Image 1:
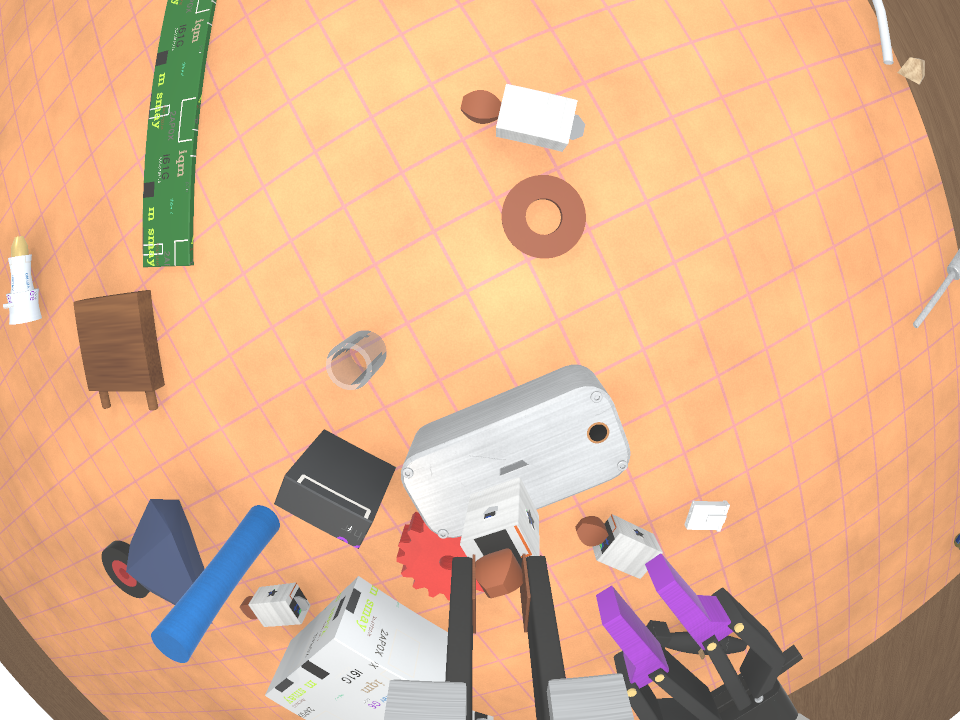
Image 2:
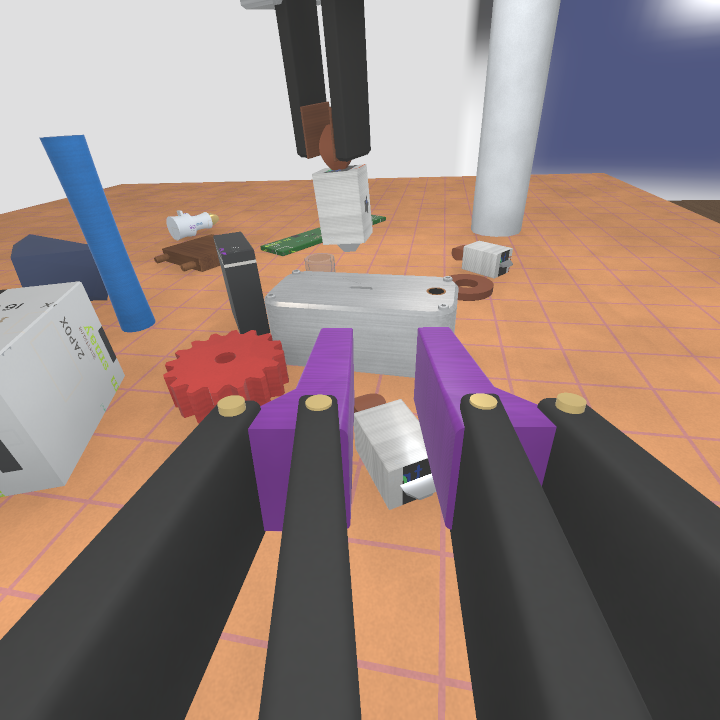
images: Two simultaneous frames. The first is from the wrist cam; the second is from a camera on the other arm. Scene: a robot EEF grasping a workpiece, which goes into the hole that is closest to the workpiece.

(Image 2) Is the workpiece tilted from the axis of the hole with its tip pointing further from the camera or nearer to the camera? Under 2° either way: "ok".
ok
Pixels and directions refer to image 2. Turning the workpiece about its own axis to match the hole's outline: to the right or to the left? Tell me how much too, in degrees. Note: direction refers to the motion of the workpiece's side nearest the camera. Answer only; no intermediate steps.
1° left
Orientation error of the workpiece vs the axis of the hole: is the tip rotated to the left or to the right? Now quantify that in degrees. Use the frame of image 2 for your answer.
4° right
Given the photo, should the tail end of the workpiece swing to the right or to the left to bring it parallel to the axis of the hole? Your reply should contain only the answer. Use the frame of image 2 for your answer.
Right
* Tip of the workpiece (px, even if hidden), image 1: [505, 496]
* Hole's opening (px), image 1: [512, 467]
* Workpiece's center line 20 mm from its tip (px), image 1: [502, 529]
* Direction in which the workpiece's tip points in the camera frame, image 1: [0.09, -0.27, 0.96]
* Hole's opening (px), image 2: [360, 287]
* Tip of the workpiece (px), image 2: [350, 251]
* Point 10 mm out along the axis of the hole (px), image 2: [359, 267]
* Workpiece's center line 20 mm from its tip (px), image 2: [344, 204]
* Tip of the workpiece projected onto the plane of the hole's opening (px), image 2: [352, 287]
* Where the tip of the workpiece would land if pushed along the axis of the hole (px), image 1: [504, 473]
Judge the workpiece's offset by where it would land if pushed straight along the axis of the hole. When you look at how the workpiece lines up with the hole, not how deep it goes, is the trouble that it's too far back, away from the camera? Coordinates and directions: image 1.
Yes
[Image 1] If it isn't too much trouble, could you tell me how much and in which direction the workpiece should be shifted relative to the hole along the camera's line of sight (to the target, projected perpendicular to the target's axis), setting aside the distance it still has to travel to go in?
2.5 mm toward the camera
